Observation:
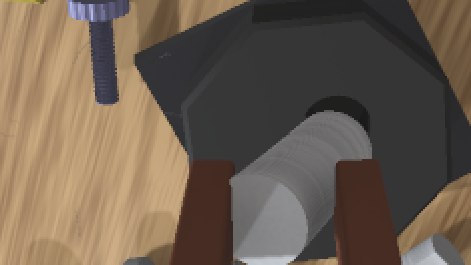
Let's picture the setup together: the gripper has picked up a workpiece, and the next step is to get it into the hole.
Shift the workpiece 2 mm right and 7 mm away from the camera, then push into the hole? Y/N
No. Tilt the workpiece's rear end 21° right and 8° away from the camera, pivoting on its tip. Turn it 28° counterclockwise, as seen from its rear end. Then make that move, and push it straight in.

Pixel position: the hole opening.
[336, 129]

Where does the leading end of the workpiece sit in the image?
[332, 151]

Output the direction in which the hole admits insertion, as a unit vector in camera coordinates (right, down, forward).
[0.03, -0.11, 0.99]

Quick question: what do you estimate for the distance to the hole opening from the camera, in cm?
17.3 cm

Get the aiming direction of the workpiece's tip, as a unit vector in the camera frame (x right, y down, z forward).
[0.40, -0.05, 0.92]

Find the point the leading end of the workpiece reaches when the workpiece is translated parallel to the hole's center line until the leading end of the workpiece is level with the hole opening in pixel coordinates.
[323, 99]

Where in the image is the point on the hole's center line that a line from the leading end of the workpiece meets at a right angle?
[347, 185]
